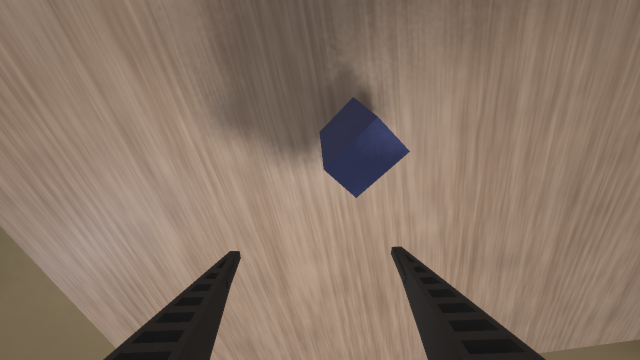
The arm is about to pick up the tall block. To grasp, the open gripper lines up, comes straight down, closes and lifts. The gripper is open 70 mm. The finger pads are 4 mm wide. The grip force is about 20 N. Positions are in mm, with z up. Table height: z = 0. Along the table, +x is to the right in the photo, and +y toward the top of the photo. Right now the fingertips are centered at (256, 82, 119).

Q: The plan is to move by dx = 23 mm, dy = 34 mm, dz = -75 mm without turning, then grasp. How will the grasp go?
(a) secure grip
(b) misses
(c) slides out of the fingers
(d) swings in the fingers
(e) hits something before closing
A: a
